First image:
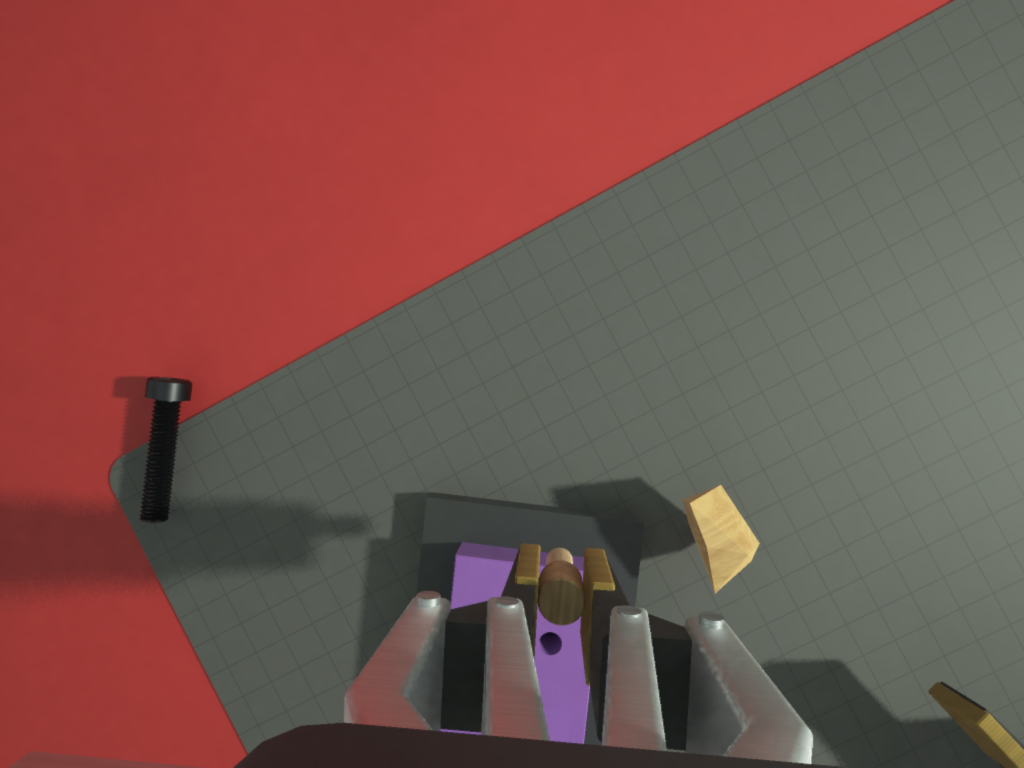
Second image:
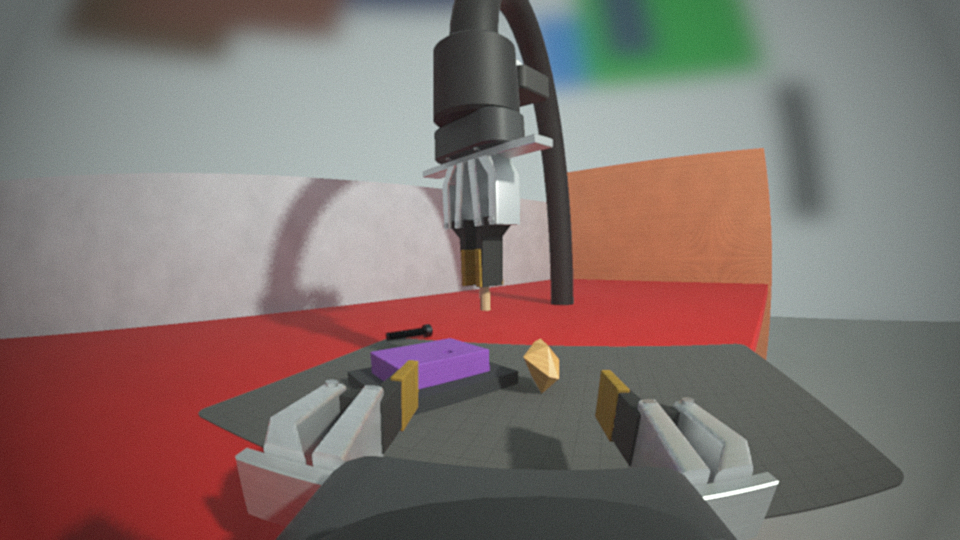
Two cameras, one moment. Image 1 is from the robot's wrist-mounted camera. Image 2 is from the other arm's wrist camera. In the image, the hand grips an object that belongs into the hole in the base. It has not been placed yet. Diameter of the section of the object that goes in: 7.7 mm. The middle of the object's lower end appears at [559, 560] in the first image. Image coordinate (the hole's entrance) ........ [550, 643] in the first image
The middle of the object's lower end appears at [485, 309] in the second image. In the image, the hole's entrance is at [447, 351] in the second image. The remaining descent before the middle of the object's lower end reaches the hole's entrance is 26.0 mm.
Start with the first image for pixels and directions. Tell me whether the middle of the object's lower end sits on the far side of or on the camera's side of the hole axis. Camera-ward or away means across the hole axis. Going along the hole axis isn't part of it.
camera's side

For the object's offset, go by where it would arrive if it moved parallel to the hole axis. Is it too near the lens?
Yes

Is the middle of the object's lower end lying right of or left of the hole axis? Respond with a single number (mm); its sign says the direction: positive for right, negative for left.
3.4

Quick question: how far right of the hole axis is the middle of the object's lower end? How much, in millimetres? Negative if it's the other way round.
3.4

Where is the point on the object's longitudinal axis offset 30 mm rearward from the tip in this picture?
[561, 597]

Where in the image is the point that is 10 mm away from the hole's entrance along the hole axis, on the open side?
[550, 657]

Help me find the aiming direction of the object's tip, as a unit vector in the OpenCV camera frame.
[0.06, -0.01, 1.00]

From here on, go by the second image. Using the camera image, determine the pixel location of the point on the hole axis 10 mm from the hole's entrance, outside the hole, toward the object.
[446, 338]

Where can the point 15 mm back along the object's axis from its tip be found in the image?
[484, 290]

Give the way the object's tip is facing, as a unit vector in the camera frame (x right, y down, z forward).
[0.03, 1.00, 0.05]

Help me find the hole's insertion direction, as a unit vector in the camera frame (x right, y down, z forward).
[0.03, 1.00, 0.05]

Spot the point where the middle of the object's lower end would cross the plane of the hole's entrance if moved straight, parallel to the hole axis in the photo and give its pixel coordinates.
[486, 343]

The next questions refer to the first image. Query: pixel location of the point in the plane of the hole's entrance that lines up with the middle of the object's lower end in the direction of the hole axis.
[558, 537]

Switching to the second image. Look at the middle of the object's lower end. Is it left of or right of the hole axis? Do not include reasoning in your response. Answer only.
right

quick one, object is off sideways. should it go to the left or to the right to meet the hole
to the left
